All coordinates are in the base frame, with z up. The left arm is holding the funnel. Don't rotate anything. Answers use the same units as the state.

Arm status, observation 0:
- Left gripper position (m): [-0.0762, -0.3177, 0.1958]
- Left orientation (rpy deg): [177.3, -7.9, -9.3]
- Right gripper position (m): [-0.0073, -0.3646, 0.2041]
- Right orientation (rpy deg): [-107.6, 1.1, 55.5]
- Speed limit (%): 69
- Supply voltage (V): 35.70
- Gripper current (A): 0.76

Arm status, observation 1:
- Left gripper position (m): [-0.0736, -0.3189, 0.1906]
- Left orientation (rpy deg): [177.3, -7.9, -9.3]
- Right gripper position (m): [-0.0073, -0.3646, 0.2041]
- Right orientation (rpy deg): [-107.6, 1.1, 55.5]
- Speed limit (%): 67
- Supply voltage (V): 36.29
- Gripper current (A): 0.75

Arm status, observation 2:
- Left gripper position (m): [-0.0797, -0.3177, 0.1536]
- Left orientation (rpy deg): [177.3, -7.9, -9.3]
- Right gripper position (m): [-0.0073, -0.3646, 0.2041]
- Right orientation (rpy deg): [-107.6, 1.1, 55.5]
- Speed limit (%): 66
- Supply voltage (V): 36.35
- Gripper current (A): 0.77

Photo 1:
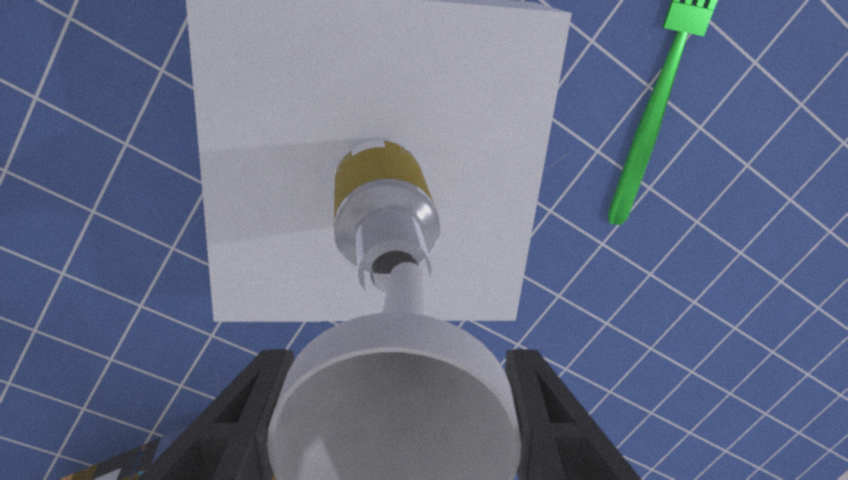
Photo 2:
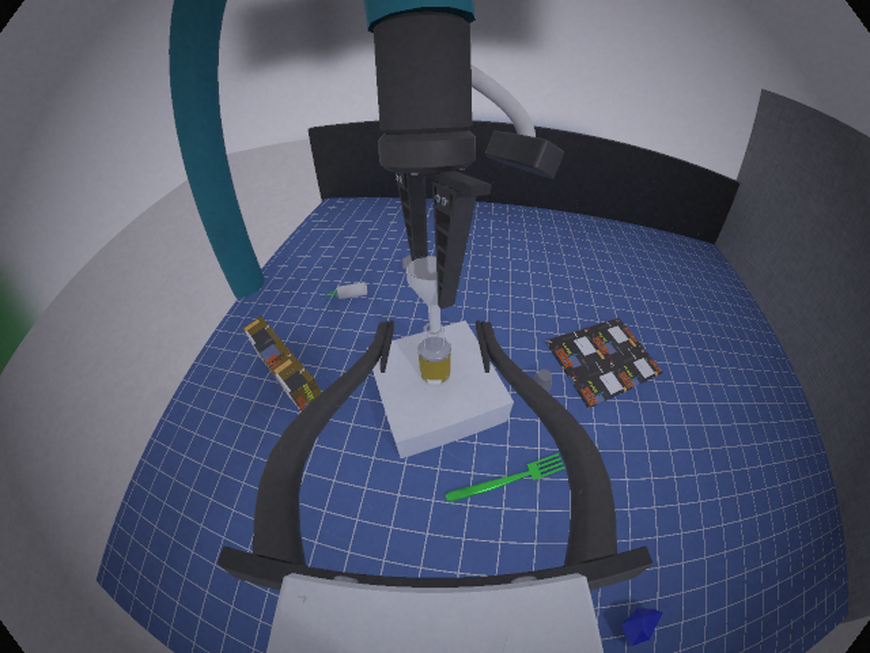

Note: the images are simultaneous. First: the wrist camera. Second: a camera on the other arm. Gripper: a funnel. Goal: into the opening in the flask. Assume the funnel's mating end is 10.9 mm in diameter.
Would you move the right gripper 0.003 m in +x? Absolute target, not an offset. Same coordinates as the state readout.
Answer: [-0.0043, -0.3646, 0.2041]
